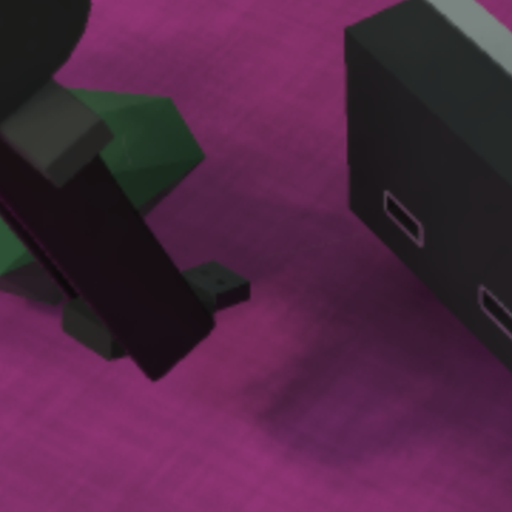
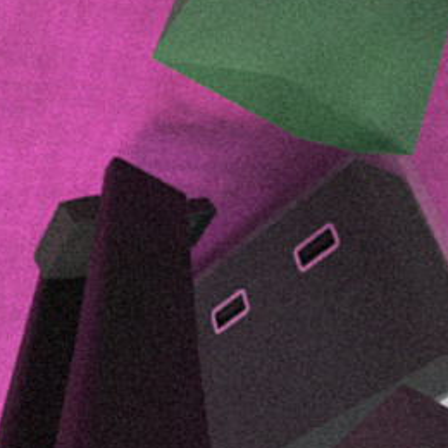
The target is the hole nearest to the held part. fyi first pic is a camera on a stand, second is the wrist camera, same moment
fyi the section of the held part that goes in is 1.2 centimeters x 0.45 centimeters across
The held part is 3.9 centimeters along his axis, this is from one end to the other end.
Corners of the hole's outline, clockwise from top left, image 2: (296, 251), (330, 226), (336, 243), (302, 268)
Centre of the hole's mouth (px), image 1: (403, 218)
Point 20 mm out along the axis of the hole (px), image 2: (261, 230)
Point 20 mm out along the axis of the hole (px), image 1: (327, 256)
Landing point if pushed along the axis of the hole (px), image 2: (327, 260)
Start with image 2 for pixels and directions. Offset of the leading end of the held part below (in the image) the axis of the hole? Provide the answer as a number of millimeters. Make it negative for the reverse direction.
2.4
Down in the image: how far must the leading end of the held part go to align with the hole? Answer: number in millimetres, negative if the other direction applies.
-2.4
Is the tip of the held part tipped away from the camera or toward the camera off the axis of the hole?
Away
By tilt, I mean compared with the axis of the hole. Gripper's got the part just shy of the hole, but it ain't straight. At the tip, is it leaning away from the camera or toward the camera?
Away
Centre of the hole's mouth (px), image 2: (316, 247)
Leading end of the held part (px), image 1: (232, 279)
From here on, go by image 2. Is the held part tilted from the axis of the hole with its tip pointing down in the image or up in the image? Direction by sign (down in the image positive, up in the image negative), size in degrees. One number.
-17
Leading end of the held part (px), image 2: (201, 222)
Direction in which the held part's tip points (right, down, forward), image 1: [0.73, -0.21, 0.65]
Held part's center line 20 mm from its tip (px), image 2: (131, 230)
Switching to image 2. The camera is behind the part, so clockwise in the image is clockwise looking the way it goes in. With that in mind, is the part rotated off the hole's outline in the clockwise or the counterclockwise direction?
It's rotated off in the counterclockwise direction.
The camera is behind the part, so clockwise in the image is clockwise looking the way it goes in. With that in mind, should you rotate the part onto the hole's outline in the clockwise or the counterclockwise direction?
Rotate it in the clockwise direction.
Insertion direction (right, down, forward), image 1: [0.83, -0.38, 0.41]
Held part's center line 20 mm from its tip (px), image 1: (159, 305)
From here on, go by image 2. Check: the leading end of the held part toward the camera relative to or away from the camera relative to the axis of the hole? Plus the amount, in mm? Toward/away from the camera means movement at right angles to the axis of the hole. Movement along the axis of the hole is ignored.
5.0 mm toward
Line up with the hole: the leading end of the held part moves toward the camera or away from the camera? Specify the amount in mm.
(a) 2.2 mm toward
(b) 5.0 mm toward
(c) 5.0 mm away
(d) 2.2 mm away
c
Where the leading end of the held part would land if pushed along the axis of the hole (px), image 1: (397, 196)
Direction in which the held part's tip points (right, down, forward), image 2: [0.76, 0.03, 0.65]
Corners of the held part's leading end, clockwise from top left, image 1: (214, 259), (251, 281), (250, 300), (212, 277)
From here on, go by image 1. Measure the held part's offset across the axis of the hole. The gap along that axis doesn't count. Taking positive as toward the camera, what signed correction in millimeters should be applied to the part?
-2.7 mm
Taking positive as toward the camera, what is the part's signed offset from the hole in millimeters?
+2.7 mm
